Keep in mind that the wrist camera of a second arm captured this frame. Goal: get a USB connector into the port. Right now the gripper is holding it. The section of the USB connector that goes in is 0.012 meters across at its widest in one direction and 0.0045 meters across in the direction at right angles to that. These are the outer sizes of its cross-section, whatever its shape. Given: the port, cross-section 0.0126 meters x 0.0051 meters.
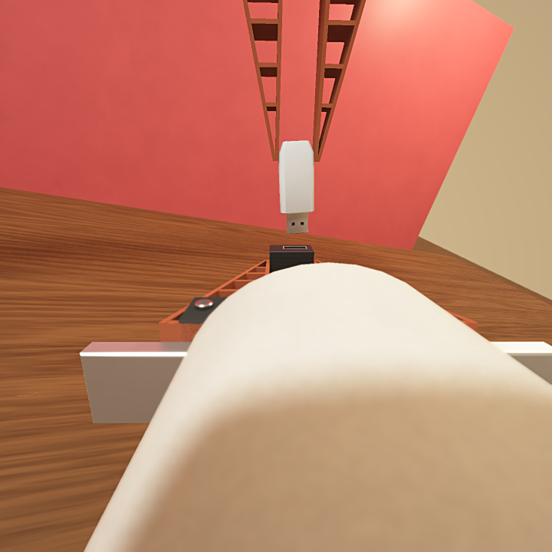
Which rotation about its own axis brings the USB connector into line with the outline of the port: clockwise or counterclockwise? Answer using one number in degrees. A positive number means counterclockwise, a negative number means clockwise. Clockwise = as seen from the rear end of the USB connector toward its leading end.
-4
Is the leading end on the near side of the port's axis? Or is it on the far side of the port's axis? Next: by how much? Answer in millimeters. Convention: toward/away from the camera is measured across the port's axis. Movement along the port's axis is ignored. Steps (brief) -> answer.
Leading end at (297, 232), port at (294, 247)
Gap along the axis ≈ 7.9 mm
Pushed straight in, it lands at (296, 245)
Its miss has a component of 2.0 px to the far side
Scale that way ≈ 0.45 px/mm
Offset = 2.0 / 0.45 = 4.4 mm
Answer: 4.4 mm to the far side
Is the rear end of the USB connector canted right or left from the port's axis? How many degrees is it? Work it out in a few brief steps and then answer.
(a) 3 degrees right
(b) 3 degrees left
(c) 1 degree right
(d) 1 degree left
Leading end at (297, 232)
30 mm back along its center line: (296, 179)
If it were straight, that would be at (298, 179)
The difference has a component of 2.6 px left
At about 1.81 px/mm, that's 2.6 / 1.81 = 1.4 mm
Its rear end leans asin(1.4 / 30) = 3° that way, so its leading end points right
Answer: b
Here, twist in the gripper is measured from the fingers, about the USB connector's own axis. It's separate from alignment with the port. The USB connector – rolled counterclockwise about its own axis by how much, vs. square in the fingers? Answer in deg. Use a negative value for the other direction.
4
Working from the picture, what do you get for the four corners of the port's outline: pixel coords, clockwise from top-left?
(283, 246), (305, 246), (306, 248), (284, 248)
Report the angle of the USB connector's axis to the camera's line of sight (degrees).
77
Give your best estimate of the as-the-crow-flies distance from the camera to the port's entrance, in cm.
17.5 cm
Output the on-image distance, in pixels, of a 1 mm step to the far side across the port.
0.5
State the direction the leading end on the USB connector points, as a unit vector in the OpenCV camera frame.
[0.05, 0.94, 0.35]
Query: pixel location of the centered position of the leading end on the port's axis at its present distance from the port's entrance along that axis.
(295, 234)
